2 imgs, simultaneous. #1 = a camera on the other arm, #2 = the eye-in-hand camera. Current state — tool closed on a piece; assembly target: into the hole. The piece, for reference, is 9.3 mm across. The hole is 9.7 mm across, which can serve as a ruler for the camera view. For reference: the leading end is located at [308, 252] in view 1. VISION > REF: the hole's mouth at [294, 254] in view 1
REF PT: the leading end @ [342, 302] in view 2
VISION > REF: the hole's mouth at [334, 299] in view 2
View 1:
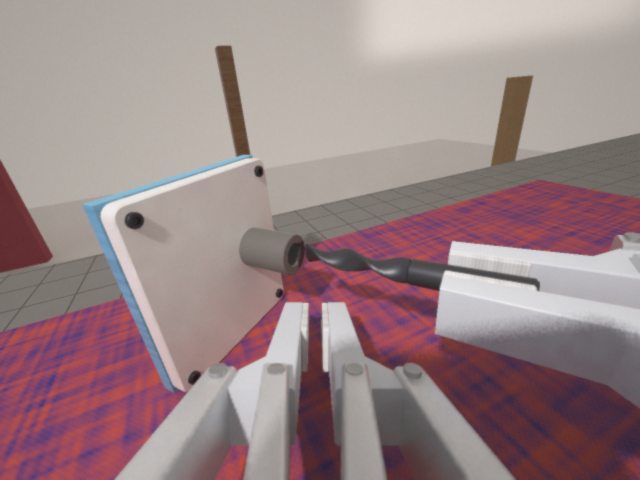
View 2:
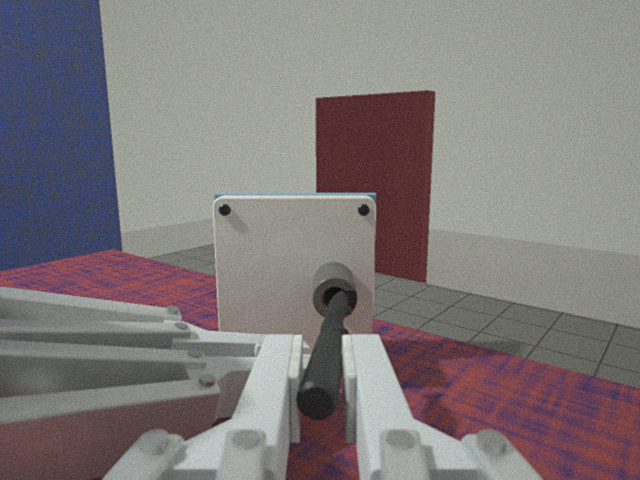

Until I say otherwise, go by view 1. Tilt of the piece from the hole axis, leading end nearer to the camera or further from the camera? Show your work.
If it were straight, the piece would be seen about 62° from end-on
It's seen about 54° from end-on
Its tail end leans 62 - 54 = 8° nearer to the camera, so its leading end points further from the camera
So: Further
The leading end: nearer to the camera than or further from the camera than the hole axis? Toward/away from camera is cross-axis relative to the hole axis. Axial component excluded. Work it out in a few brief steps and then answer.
View 1: leading end at [308, 252], hole at [294, 254]
View 2: leading end at [342, 302], hole at [334, 299]
Let g be the gap along the axis, d the offset away from view 1's camera, and s the offset downward in view 1
s ≈ -2.0 mm
In view 1 it looks 5.8 mm out along the axis: 0.86 g + 0.51 d = 5.8
In view 2 it looks 2.7 mm across the axis (right is positive): 0.79 d - 0.61 s = 2.7
Solving: g = 5.6 mm, d = 1.9 mm
So: Further
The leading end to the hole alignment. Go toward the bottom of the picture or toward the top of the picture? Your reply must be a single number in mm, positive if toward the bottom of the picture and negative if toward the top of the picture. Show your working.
Leading end at [308, 252], hole at [294, 254]
Gap along the axis ≈ 5.6 mm
Pushed straight in, it lands at [297, 250]
Its miss has a component of 4.5 px toward the top of the picture
Scale that way ≈ 2.26 px/mm
Offset = 4.5 / 2.26 = 2.0 mm
So: 2.0
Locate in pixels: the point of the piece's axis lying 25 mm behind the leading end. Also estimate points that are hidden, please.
[359, 262]
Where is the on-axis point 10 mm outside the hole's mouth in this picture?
[314, 258]
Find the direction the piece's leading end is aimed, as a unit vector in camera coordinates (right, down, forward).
[-0.81, -0.13, 0.57]
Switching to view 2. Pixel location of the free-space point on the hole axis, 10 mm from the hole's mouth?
[335, 307]
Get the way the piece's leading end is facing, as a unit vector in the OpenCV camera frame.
[0.11, -0.14, 0.98]
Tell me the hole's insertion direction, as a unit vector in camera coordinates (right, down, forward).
[0.00, -0.21, 0.98]
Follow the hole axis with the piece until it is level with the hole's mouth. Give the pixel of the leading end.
[341, 297]
